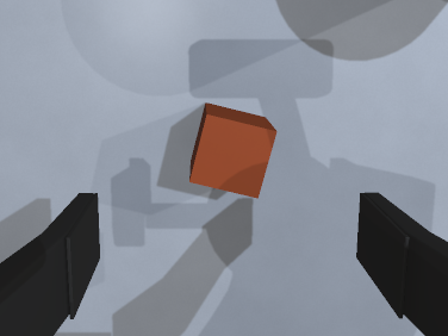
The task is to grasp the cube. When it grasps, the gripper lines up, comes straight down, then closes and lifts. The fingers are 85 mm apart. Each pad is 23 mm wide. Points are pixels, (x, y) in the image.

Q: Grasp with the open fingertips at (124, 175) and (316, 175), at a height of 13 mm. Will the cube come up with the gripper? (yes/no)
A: yes
